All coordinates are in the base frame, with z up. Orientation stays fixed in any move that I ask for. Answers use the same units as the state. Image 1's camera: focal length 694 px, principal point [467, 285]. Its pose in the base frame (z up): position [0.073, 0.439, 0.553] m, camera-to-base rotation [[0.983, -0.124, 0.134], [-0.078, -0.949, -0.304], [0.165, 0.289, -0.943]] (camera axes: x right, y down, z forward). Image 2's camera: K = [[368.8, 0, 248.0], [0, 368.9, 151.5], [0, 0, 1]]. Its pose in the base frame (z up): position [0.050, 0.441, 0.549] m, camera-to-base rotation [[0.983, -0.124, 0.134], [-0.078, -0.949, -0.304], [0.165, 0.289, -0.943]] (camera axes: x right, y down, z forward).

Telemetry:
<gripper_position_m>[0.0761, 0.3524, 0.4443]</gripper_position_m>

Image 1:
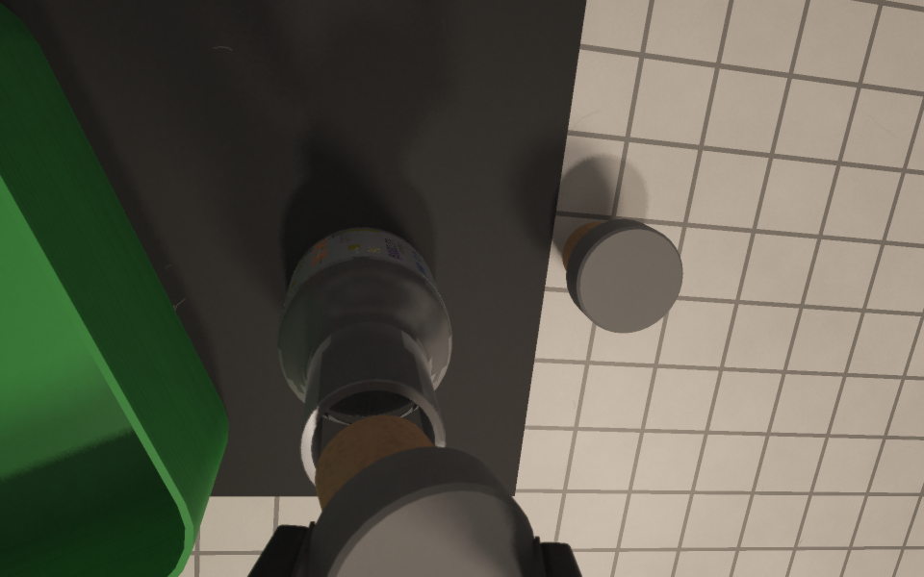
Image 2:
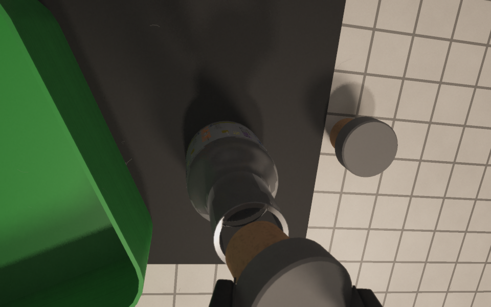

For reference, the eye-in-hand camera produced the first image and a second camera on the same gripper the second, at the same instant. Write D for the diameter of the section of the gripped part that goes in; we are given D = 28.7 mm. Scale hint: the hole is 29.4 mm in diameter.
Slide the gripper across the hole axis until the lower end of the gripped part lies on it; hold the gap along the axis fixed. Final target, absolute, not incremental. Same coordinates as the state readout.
[0.0763, 0.3526, 0.4443]

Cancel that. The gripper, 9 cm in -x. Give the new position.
[-0.0139, 0.3524, 0.4443]
